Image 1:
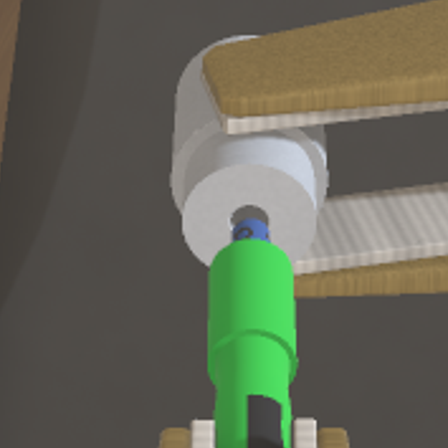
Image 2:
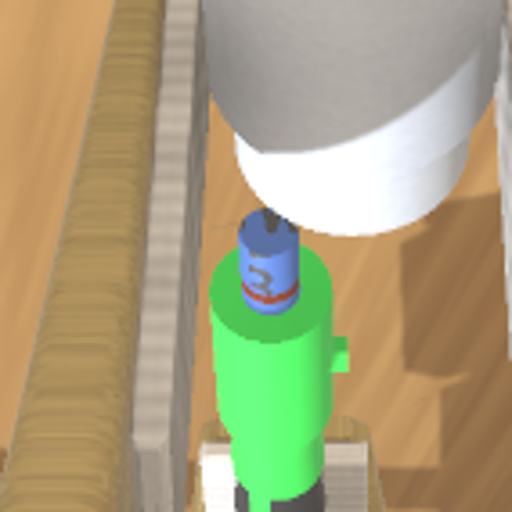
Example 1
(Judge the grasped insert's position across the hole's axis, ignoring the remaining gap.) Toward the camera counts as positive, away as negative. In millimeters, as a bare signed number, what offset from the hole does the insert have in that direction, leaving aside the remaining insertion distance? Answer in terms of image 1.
6
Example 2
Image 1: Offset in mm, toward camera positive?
6 mm
